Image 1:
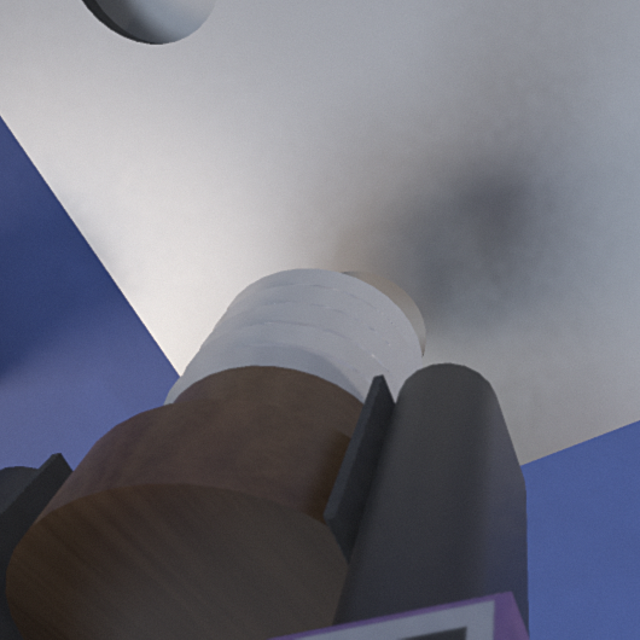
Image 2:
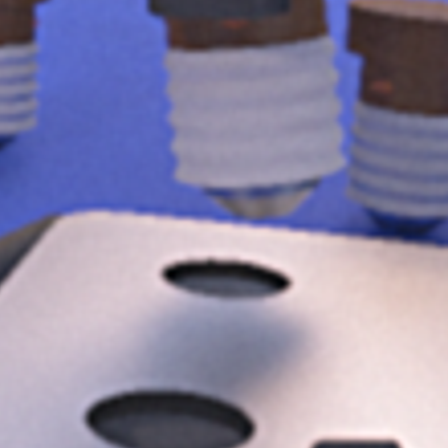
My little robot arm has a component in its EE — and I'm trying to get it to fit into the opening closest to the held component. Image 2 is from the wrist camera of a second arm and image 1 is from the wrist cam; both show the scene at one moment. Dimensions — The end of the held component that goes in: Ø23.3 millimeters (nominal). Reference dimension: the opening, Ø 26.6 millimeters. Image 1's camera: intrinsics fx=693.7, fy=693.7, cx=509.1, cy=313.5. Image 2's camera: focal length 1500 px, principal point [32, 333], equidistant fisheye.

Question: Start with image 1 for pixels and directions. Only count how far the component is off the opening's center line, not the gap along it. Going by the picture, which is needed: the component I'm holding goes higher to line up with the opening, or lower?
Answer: lower

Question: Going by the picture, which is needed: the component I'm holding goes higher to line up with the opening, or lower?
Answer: lower

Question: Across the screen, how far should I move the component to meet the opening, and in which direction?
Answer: 0.9 mm to the right

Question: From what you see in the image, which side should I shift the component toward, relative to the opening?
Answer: The right

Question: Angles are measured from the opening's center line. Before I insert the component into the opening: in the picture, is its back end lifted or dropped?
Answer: Dropped

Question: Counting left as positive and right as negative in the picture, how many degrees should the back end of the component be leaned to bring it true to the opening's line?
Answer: 2°
